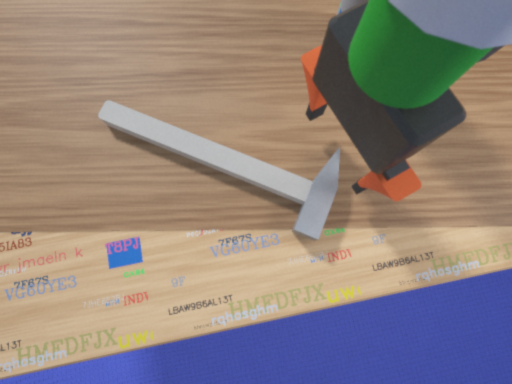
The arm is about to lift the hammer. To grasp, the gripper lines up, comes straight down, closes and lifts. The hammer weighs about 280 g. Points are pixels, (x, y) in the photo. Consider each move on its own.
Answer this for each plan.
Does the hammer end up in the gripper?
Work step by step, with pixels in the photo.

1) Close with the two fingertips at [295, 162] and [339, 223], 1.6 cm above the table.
Way in: clear.
The fingers overlap it by 0.6 cm from their tips.
Width at the pads: 3.1 cm
Once gripped, the pads press on it about 15° from head-on.
Weight: about 280 g
Center of mass: [301, 193], 1.3 cm horizontally from the middle of where it's gripped
The pads can hold that.
Answer: Yes.

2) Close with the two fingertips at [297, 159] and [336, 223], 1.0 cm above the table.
Way in: clear.
The fingers overlap it by 1.2 cm from their tips.
Width at the pads: 3.3 cm
Once gripped, the pads press on it about 15° from head-on.
Weight: about 280 g
Center of mass: [301, 193], 1.5 cm horizontally from the middle of where it's gripped
The pads can hold that.
Answer: Yes.
